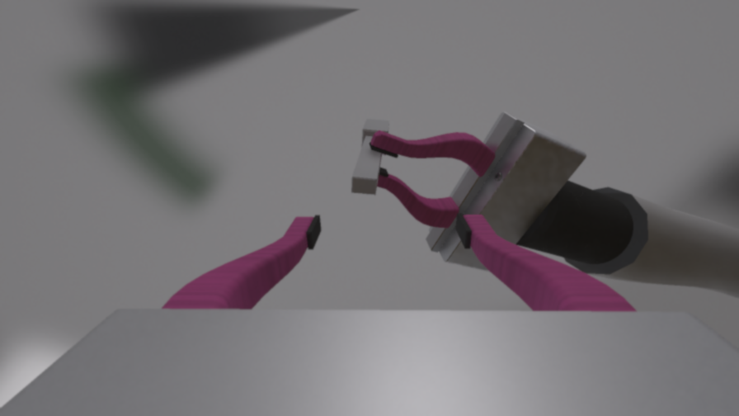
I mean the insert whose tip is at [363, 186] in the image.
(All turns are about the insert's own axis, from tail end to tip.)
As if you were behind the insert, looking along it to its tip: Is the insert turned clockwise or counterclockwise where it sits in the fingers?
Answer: clockwise
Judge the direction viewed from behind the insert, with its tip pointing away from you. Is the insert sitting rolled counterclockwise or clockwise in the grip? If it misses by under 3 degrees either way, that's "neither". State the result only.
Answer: clockwise
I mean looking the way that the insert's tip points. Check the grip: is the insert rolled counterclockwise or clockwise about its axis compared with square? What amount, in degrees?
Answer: clockwise, 19.1 degrees
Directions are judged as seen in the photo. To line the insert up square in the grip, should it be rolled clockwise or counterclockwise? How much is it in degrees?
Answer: clockwise, 19.1 degrees
